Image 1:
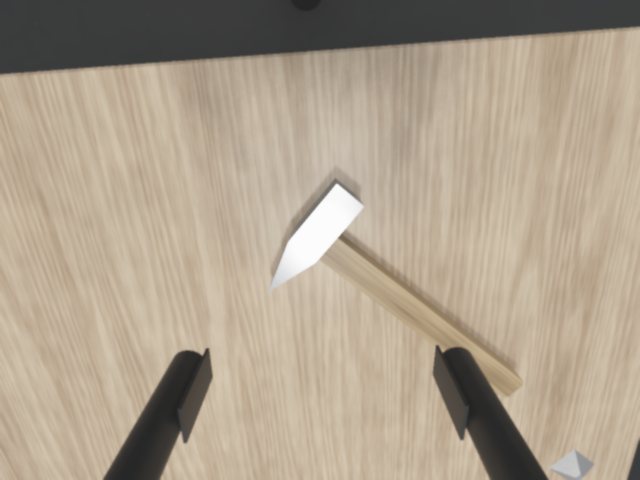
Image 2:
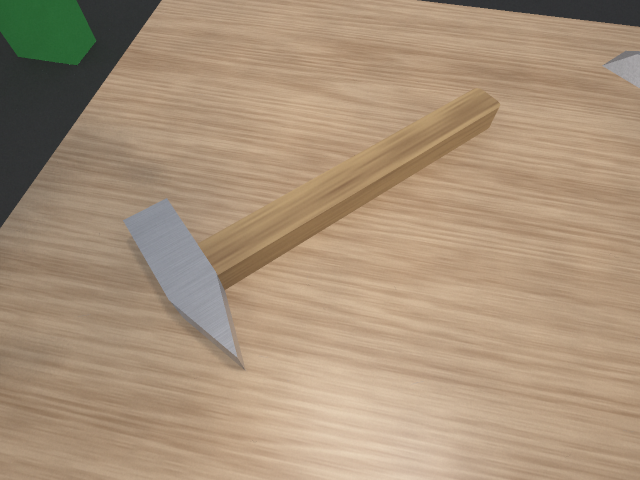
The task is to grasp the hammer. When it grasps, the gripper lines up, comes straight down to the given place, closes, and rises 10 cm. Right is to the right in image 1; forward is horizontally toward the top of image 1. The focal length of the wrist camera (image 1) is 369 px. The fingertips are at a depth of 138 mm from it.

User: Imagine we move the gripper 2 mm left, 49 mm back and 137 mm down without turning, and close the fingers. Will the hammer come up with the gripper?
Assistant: No
